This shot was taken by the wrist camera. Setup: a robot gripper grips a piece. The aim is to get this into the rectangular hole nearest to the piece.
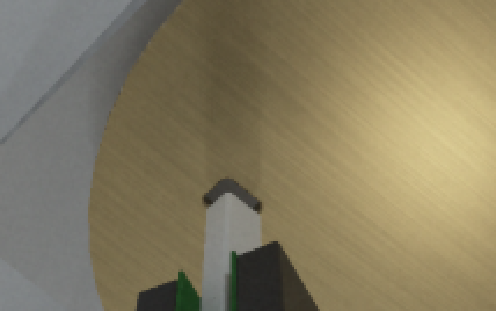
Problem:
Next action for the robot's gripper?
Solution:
It's lined up and straight, so push it straight in.
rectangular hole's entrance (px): [232, 203]
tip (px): [233, 213]
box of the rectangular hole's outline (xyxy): [200, 176, 264, 230]
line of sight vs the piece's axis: 30 degrees
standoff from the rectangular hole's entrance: 0.28 cm
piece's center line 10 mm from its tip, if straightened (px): [233, 244]
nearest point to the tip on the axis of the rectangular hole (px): [232, 212]
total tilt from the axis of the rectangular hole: 0 degrees
